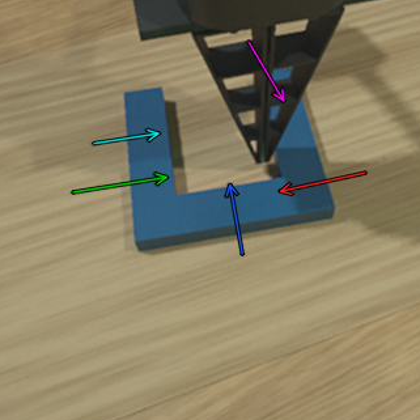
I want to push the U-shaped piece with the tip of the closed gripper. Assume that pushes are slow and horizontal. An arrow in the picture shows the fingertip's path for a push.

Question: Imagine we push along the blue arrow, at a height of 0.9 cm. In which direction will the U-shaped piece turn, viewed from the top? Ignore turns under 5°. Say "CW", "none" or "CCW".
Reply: none
